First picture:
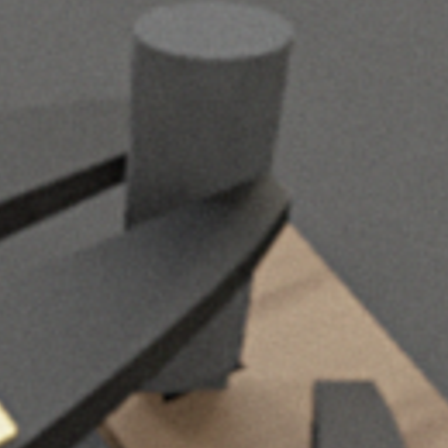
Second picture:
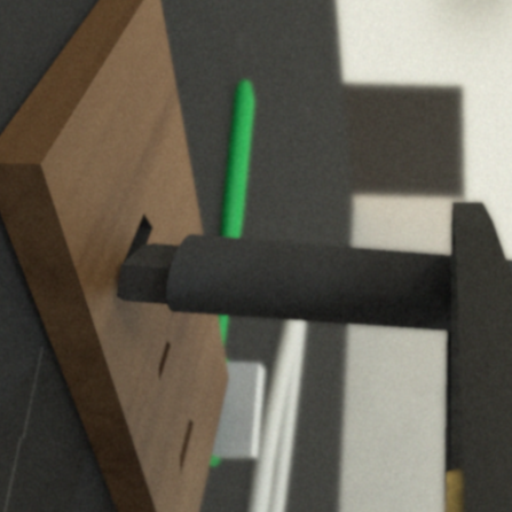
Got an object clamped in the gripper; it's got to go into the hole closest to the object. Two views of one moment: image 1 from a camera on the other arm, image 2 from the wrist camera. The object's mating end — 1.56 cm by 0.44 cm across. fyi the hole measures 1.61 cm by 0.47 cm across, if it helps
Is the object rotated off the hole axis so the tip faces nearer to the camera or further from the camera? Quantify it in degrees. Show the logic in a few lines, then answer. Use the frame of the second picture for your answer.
If it were straight, the object would be seen about 72° from end-on
It's seen about 75° from end-on
Its tail end leans 75 - 72 = 3° further from the camera, so its tip points nearer to the camera
Final answer: 3 degrees nearer
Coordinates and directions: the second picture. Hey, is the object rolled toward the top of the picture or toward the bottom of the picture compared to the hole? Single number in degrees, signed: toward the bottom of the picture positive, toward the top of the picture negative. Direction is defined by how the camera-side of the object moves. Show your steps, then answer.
Across its tip, its midline runs from (132, 281) to (132, 254)
Matched to the hole, that would run from (134, 277) to (130, 257)
So it's rolled about 27° toward the top of the picture
Final answer: -27
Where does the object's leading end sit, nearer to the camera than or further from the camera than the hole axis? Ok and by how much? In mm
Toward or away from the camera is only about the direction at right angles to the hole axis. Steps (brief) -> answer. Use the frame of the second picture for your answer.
The second picture: tip at (132, 267), hole at (136, 251)
The first picture: tip at (177, 381), hole at (199, 375)
Let g be the gap along the axis, d the offset away from the second picture's camera, and s the offset downward in the second picture
s ≈ 2.4 mm
In the second picture it looks -0.4 mm out along the axis: 0.95 g + 0.31 d = -0.4
In the first picture it looks -3.3 mm across the axis (right is positive): 0.99 d - 0.16 s = -3.3
Solving: g = 0.5 mm, d = -2.9 mm
Final answer: 2.9 mm nearer
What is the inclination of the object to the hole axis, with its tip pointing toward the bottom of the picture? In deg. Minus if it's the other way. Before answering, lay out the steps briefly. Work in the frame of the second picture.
Tip at (132, 267)
30 mm back along its center line: (345, 283)
If it were straight, that would be at (345, 272)
The difference has a component of 11.3 px toward the bottom of the picture
At about 7.03 px/mm, that's 11.3 / 7.03 = 1.6 mm
Its tail end leans asin(1.6 / 30) = 3° that way, so its tip points toward the top of the picture
Final answer: -3
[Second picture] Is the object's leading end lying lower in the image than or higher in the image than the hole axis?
Lower
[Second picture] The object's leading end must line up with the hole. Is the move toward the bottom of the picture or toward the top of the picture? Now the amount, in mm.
2.4 mm up
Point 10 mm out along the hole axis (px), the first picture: (201, 334)
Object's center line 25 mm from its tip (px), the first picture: (188, 281)
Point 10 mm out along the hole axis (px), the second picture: (205, 252)
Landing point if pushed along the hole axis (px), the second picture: (128, 267)
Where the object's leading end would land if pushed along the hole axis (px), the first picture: (177, 384)
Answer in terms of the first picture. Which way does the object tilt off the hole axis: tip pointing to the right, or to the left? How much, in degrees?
2 degrees left
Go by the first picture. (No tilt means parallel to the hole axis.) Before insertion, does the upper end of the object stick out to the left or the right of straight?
right
